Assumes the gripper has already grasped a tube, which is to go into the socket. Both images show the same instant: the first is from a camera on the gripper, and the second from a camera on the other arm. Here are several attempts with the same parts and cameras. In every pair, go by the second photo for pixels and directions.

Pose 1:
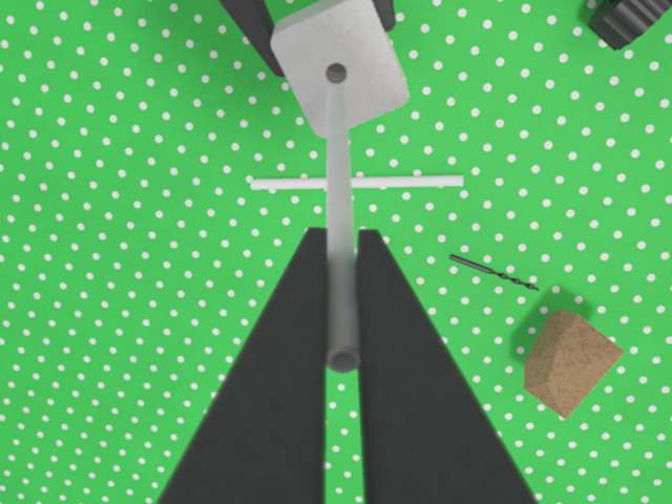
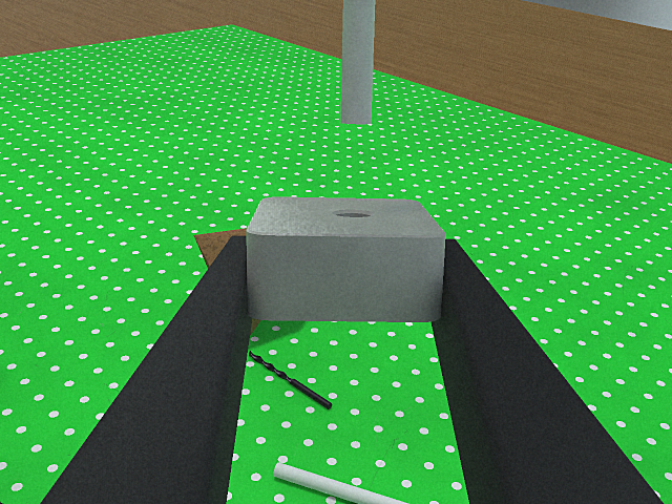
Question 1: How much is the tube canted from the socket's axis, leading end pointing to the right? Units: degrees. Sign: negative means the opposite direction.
0.0

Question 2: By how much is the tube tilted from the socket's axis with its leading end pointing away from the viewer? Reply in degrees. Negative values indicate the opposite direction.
0.0

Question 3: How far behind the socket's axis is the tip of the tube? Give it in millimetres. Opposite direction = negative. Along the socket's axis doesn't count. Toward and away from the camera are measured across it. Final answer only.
0.0

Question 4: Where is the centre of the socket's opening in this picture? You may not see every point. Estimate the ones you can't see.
[353, 213]

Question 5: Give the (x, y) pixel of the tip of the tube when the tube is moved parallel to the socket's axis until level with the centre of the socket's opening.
[353, 213]

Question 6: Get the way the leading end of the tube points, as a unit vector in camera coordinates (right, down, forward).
[-0.02, 0.97, 0.23]

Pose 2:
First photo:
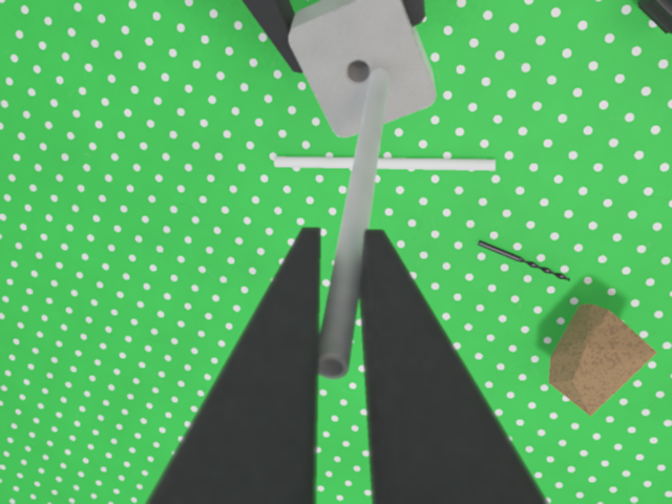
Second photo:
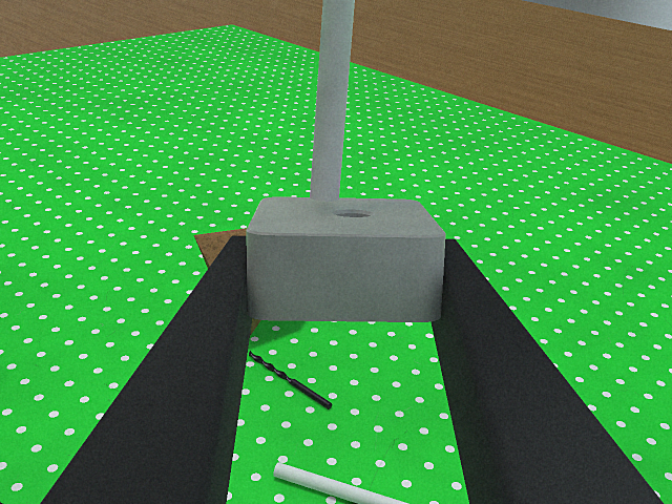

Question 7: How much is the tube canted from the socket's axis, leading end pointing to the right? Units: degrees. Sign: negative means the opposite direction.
-3.2

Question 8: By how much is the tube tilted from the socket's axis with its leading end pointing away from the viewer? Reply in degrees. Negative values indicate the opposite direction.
2.3

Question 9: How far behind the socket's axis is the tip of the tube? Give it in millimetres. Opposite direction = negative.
3.1

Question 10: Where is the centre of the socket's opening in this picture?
[353, 213]

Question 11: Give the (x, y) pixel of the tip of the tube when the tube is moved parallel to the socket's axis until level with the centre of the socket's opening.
[324, 210]

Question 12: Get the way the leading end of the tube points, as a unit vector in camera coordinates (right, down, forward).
[-0.08, 0.96, 0.27]

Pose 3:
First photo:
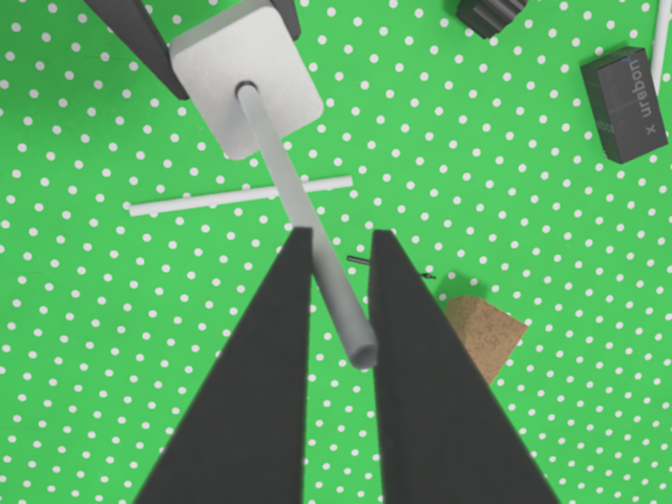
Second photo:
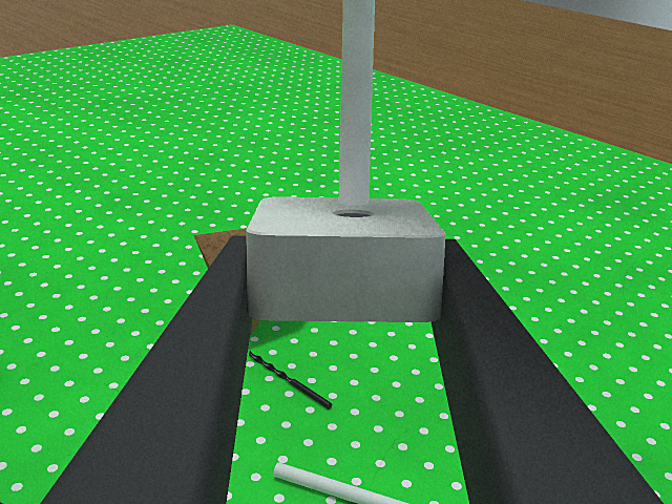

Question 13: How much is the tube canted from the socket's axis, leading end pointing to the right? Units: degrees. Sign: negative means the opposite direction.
0.1

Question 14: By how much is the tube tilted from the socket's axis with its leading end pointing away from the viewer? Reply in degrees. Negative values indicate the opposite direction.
0.1

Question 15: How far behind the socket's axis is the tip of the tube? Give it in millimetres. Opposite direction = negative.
0.0

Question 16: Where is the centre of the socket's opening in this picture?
[353, 213]

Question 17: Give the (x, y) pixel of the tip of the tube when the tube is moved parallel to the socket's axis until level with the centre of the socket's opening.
[353, 213]

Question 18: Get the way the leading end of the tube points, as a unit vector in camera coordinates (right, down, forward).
[-0.02, 0.97, 0.23]

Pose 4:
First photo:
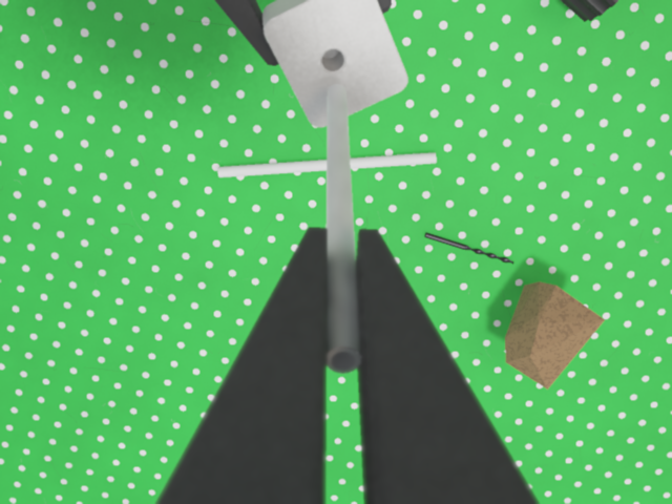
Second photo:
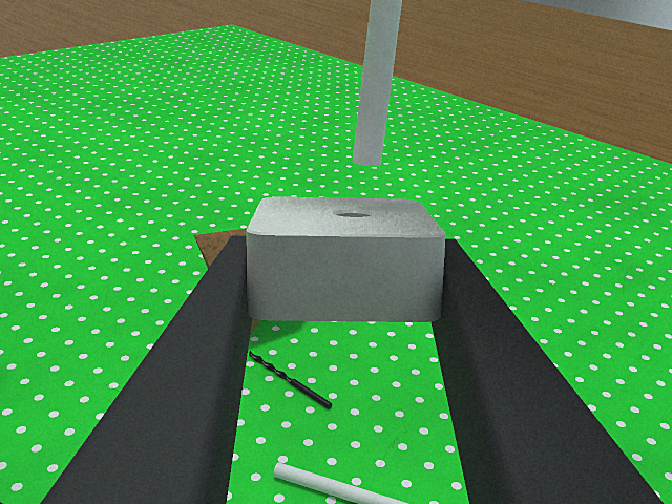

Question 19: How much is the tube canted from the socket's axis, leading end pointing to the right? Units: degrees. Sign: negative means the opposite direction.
-5.0

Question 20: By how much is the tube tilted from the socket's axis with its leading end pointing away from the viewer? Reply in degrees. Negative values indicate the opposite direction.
4.4

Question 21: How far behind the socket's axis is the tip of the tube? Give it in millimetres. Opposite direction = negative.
6.5

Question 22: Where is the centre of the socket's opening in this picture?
[353, 213]

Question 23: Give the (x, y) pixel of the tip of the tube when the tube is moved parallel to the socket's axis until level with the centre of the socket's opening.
[365, 208]

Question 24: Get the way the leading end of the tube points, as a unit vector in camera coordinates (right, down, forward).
[-0.11, 0.95, 0.31]

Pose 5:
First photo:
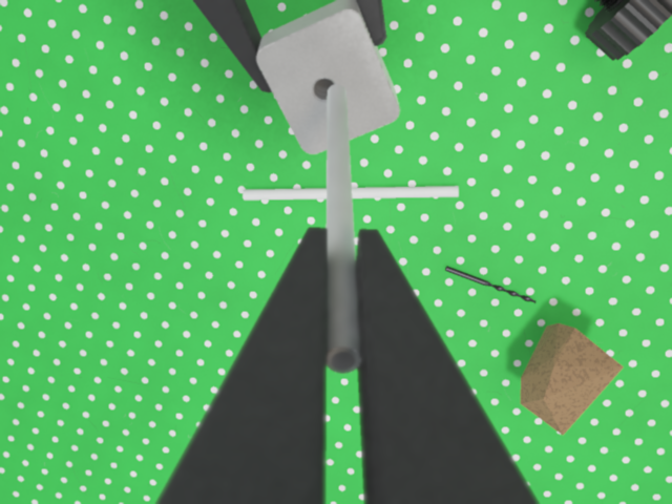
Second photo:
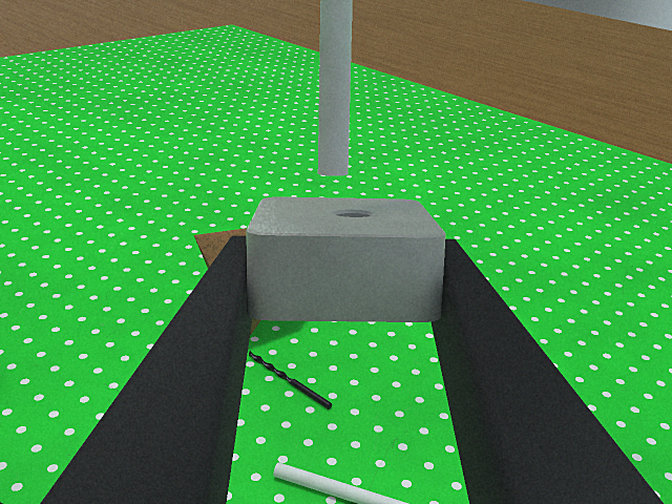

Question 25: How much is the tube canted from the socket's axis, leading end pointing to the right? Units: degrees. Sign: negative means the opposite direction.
0.0

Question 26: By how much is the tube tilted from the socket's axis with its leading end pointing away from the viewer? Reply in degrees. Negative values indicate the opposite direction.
0.0

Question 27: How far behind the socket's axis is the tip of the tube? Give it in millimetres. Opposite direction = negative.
-0.1

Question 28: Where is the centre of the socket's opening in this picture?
[353, 213]

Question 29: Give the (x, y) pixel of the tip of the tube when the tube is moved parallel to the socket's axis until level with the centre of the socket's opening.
[332, 212]

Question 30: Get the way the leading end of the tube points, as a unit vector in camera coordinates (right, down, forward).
[-0.02, 0.97, 0.23]

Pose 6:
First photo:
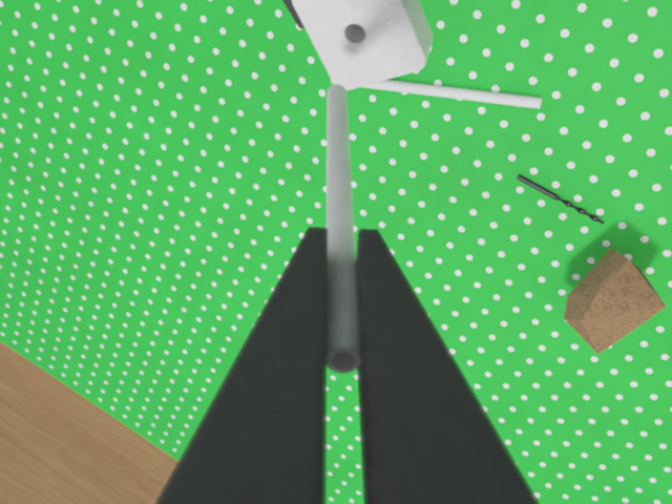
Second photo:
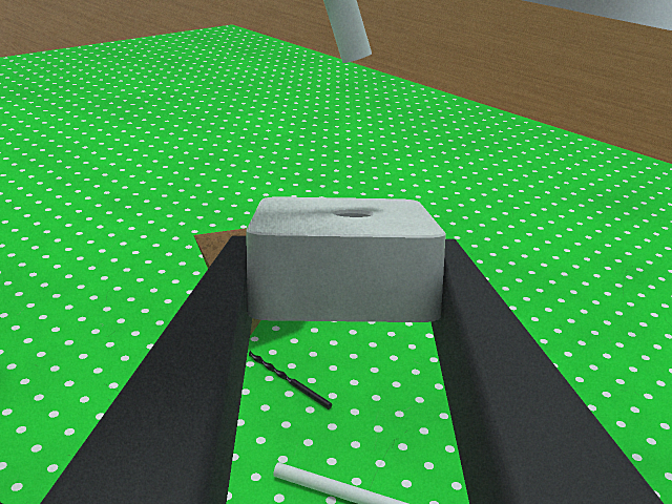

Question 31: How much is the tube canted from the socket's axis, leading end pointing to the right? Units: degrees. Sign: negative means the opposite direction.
18.6

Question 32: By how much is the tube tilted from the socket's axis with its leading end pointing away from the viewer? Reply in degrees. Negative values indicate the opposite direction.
7.9

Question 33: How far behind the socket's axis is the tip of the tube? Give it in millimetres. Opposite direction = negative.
3.5

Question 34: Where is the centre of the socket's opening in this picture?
[353, 213]

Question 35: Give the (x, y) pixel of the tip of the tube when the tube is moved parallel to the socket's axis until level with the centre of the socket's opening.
[353, 210]

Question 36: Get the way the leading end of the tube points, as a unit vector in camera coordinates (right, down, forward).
[0.30, 0.89, 0.34]
